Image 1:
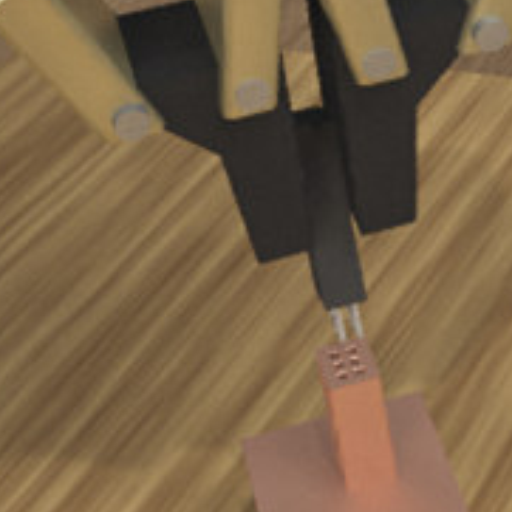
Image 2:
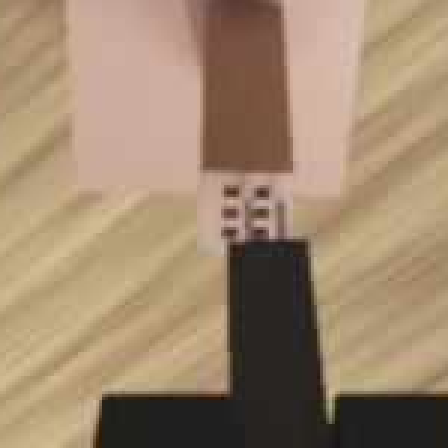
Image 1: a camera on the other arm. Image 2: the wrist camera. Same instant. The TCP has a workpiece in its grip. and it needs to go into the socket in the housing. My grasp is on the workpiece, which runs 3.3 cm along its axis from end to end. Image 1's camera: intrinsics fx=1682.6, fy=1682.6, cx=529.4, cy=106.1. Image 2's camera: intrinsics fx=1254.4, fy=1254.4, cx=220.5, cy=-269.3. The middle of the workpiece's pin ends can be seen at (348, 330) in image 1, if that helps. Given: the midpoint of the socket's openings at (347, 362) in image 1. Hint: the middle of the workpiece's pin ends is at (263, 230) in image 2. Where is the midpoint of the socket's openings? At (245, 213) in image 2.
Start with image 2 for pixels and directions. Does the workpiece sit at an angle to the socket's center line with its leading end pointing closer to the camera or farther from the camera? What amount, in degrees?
12° farther
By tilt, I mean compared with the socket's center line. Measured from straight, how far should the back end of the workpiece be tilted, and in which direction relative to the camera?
12°, away from the camera
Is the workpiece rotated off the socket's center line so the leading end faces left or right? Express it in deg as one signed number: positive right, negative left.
-1
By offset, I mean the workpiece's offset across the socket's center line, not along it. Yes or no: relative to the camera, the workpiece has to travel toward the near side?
No
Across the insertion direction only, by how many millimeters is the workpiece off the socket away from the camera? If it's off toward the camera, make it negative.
-2.5 mm
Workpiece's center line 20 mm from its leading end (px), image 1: (322, 204)
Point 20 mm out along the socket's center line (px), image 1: (326, 250)
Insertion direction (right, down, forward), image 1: [0.09, 0.86, 0.51]
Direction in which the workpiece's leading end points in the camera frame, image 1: [0.14, 0.94, 0.32]
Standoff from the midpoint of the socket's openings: 3.6 mm
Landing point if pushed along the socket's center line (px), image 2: (261, 193)
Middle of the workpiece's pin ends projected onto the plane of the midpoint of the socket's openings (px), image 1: (351, 350)
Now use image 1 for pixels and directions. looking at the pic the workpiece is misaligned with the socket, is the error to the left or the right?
to the right
